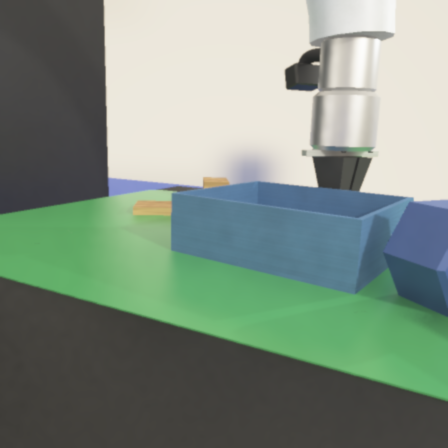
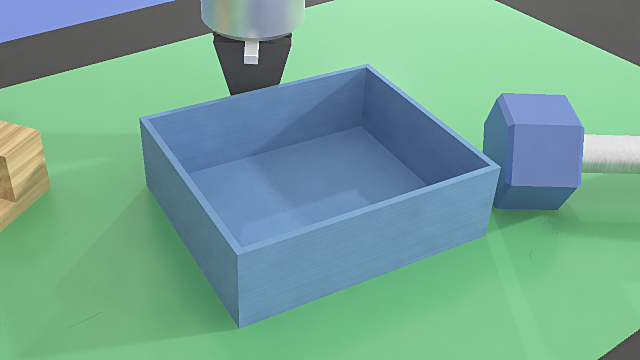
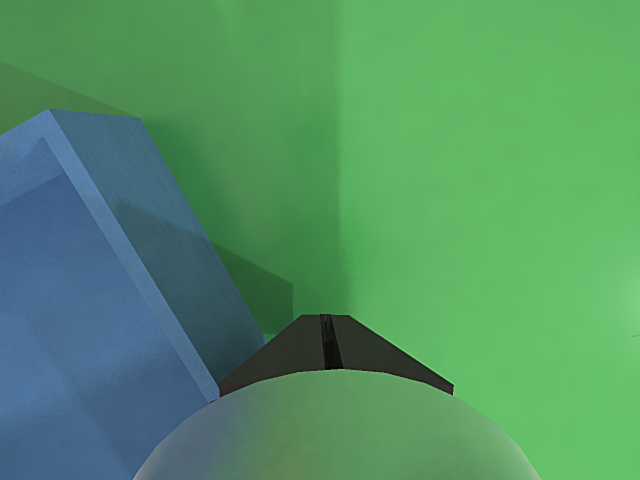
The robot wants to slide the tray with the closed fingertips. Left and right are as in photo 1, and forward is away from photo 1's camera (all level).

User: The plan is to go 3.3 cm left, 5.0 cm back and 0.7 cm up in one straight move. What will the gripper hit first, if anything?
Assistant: The tray
